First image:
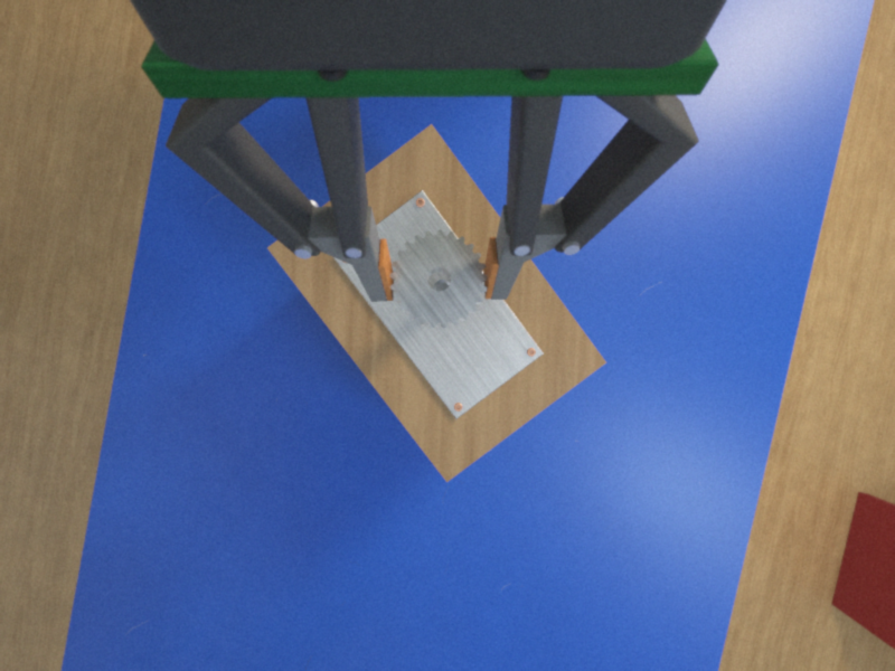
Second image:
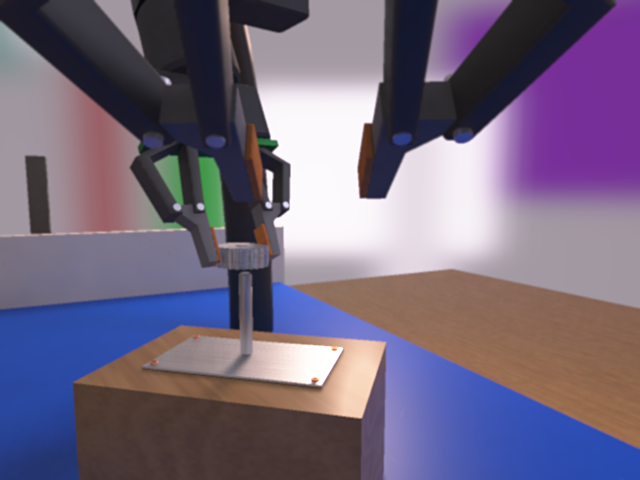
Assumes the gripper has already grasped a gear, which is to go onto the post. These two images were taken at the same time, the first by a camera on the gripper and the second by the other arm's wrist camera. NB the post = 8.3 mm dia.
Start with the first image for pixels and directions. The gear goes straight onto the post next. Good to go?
Not yet. Shift the gear 1.8 mm right and 1.9 mm down in the image. Then push it straight on.
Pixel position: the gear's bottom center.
(438, 283)
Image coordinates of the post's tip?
(442, 288)
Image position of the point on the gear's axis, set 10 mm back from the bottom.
(439, 280)
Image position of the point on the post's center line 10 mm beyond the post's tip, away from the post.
(442, 286)
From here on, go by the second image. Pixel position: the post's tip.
(245, 272)
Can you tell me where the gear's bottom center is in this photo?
(241, 265)
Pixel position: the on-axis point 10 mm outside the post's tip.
(244, 257)
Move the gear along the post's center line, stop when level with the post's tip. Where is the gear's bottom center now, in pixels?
(241, 272)
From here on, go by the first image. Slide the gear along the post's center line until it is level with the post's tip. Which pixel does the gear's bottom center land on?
(438, 284)
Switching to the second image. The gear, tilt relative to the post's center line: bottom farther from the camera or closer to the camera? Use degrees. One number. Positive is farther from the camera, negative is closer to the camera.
-1
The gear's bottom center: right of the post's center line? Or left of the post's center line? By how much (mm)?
2.5 mm left
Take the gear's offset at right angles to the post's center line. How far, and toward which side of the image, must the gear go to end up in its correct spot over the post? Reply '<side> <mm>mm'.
right 2.5mm
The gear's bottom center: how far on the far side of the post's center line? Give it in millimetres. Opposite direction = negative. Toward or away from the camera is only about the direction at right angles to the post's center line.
0.7
